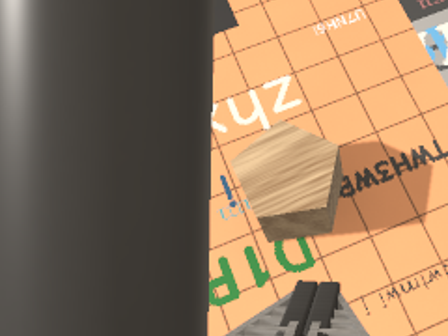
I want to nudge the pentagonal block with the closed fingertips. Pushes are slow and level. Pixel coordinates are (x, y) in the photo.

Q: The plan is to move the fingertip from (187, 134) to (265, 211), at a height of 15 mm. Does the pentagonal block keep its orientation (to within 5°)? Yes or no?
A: No
